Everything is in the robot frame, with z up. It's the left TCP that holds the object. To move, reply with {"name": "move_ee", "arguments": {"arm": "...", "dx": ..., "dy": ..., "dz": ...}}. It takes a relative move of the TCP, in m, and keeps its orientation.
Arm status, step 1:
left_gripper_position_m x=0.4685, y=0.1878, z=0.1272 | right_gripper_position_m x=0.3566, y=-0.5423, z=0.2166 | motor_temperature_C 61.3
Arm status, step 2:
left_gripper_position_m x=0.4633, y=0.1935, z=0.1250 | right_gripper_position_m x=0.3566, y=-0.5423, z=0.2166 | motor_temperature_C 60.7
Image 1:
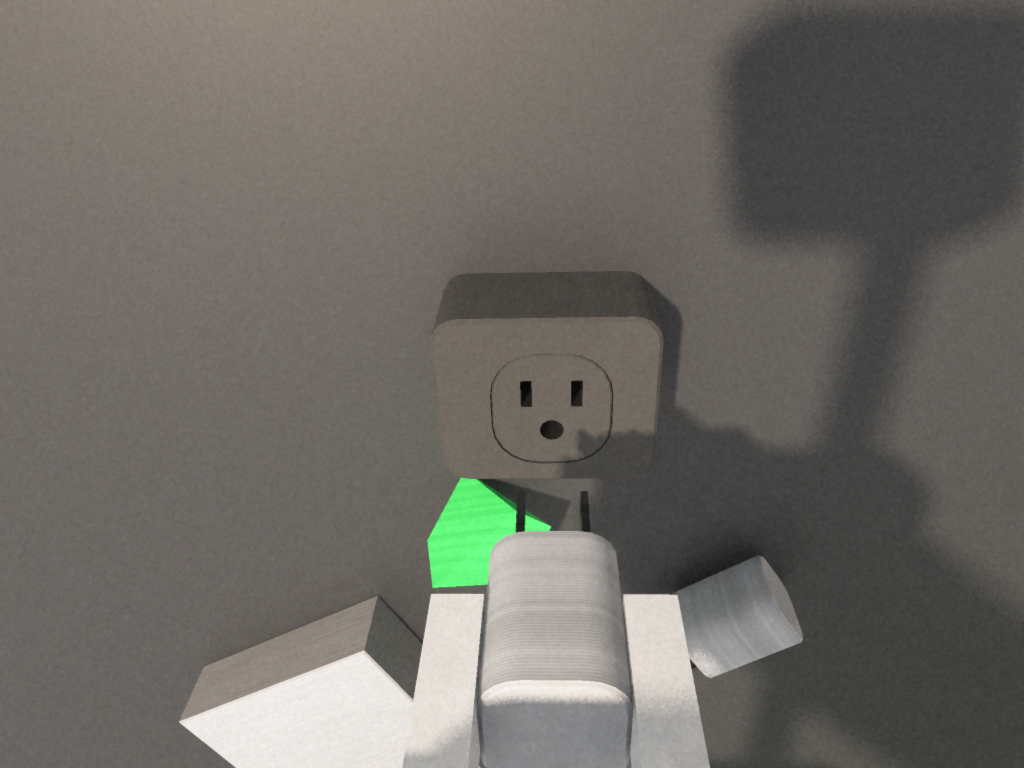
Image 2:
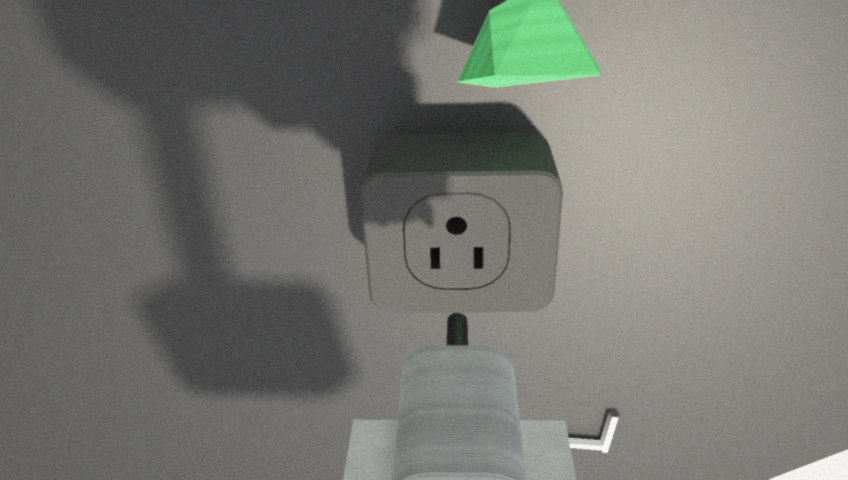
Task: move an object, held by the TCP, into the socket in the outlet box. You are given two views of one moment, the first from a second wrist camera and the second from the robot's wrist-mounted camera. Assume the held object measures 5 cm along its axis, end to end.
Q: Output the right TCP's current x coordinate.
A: 0.3566

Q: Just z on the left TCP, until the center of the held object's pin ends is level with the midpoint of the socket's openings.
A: {"name": "move_ee", "arguments": {"arm": "left", "dx": 0.0000, "dy": 0.0000, "dz": -0.0418}}
